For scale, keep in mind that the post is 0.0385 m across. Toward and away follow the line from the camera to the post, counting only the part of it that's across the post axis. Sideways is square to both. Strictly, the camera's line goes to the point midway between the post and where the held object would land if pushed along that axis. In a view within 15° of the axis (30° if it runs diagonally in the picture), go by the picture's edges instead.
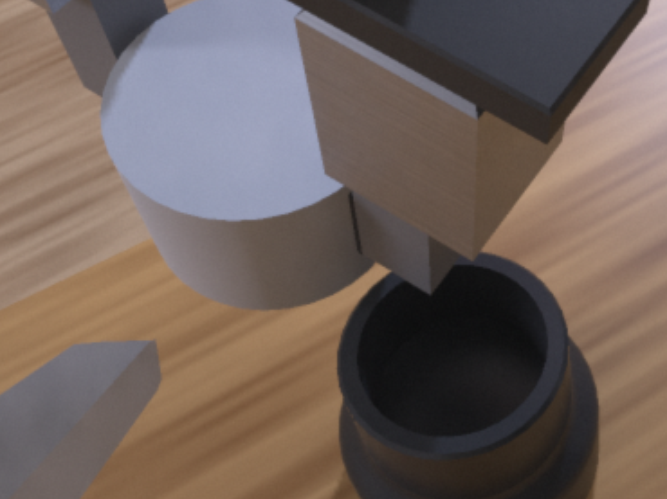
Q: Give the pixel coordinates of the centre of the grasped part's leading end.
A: (280, 199)

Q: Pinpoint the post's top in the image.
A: (453, 346)

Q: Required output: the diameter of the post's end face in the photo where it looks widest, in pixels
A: 226 px

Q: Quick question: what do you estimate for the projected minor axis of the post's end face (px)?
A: 197 px

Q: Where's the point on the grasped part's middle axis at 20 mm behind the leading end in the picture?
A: (263, 137)

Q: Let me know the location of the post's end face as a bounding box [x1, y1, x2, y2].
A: [341, 251, 564, 453]

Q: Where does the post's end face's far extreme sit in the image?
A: (418, 259)

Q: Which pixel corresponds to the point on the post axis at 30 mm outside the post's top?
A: (428, 249)

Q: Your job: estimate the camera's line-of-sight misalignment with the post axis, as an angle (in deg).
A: 28.1°

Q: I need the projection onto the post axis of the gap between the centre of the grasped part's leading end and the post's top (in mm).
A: 5.2 mm

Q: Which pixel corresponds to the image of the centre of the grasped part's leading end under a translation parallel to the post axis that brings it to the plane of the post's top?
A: (287, 215)

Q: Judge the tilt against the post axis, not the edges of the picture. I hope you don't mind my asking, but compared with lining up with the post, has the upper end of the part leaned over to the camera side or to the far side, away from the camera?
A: Camera side

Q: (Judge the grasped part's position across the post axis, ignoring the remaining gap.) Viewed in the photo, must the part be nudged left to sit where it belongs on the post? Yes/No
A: No

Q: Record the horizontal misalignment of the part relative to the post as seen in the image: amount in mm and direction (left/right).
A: 18.9 mm left

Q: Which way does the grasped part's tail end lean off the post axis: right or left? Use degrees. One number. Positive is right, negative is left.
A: +4.4

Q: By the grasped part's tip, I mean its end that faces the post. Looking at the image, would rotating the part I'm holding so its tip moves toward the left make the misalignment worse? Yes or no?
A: Yes

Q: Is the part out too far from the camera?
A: Yes
